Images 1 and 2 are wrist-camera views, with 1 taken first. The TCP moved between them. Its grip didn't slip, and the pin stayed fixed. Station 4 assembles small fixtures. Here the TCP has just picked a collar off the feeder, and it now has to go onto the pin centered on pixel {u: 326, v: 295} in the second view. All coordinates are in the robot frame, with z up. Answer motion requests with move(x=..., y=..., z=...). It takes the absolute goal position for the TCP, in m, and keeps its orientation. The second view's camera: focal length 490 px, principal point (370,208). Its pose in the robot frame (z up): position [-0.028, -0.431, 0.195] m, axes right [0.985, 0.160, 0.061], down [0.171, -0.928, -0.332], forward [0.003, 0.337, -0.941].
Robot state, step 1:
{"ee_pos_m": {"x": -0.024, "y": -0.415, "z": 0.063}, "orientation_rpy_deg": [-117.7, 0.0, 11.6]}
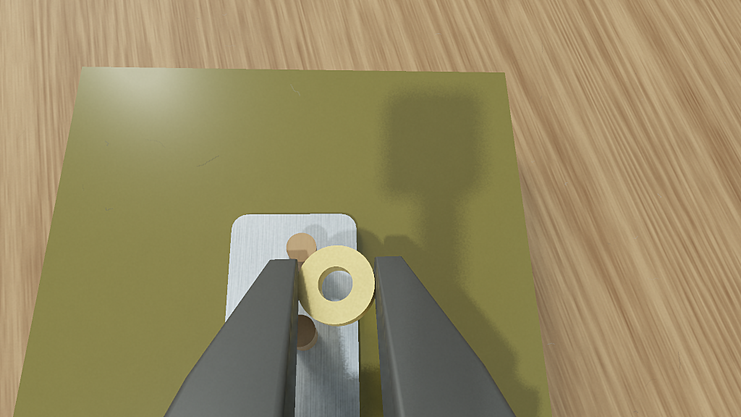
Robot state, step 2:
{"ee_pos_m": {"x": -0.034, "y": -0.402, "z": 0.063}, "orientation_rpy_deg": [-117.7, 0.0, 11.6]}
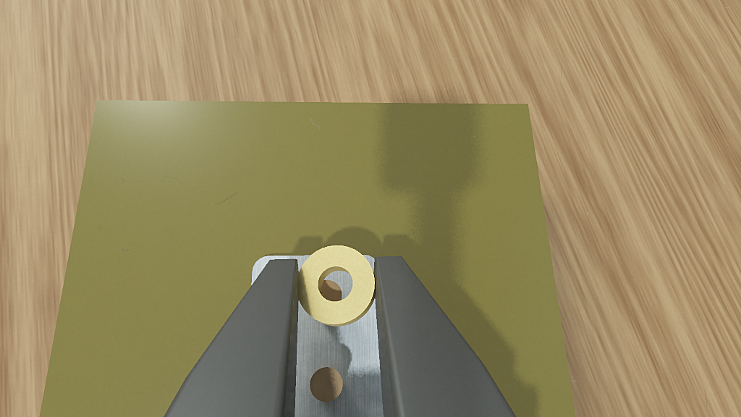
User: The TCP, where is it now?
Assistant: {"x": -0.034, "y": -0.402, "z": 0.063}
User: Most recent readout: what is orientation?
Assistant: [-117.7, 0.0, 11.6]
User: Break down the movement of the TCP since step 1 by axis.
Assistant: {"x": -0.010, "y": 0.013, "z": 0.000}
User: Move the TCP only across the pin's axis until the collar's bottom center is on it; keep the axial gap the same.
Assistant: move(x=-0.037, y=-0.404, z=0.063)
